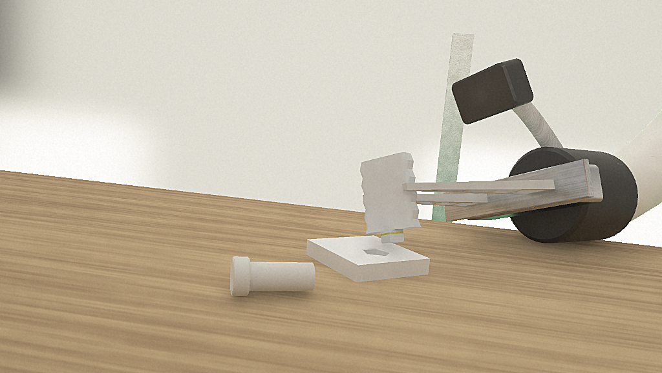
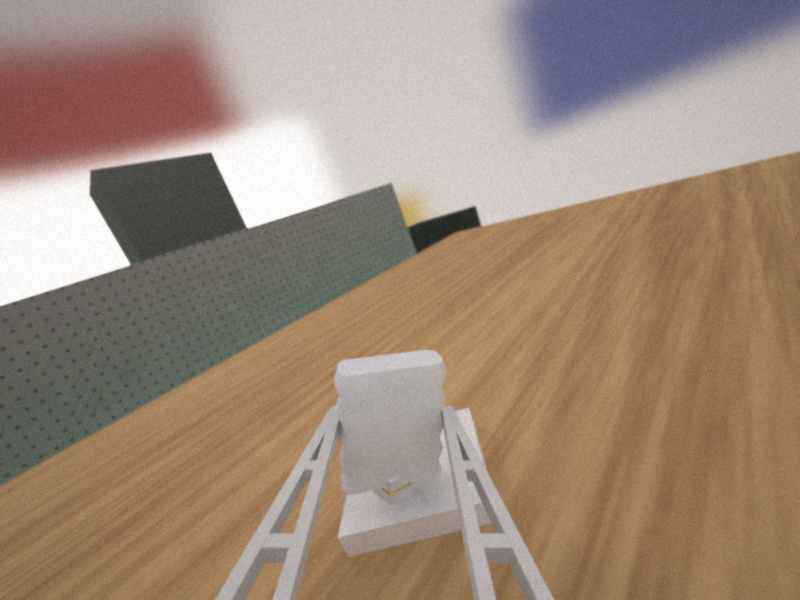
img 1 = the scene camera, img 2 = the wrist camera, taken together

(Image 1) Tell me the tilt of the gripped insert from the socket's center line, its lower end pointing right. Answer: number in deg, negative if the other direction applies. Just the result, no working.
12

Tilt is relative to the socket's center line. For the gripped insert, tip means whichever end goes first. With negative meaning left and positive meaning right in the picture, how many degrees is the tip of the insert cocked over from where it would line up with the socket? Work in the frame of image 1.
12°

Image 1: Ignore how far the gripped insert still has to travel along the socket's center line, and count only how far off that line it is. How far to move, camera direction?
9 mm toward the camera.

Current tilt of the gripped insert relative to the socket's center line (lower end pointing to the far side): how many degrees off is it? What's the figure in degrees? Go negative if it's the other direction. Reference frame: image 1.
-16

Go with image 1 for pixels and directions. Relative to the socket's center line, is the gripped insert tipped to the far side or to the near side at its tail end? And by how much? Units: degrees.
16 degrees to the far side

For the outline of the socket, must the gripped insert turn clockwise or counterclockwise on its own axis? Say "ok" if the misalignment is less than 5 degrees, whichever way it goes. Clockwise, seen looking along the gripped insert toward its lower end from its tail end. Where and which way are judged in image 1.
Clockwise

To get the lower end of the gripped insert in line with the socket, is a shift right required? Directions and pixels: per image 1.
No

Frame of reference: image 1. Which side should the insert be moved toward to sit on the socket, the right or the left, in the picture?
left

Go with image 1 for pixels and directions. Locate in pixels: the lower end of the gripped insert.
[393, 242]

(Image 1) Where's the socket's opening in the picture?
[376, 251]

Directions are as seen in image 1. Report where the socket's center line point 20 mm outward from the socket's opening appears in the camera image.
[379, 217]

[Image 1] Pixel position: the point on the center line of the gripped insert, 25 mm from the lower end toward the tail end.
[389, 200]

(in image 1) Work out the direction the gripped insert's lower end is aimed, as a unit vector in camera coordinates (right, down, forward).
[0.08, 0.98, -0.16]

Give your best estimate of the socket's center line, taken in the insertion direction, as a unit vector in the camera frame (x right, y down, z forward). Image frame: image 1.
[-0.09, 0.99, 0.14]

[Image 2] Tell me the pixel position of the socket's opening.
[395, 470]

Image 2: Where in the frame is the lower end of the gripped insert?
[392, 488]

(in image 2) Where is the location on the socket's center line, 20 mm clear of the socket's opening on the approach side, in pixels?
[377, 430]

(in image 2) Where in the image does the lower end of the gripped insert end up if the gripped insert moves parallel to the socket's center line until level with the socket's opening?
[396, 497]

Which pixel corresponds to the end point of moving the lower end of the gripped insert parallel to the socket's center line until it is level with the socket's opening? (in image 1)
[393, 249]

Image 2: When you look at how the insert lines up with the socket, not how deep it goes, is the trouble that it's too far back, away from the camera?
No

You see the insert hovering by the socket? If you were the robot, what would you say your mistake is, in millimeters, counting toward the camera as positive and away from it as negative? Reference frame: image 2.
+13 mm

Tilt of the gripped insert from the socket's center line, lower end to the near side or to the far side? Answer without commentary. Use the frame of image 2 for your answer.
Far side

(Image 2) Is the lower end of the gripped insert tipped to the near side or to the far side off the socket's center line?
Far side
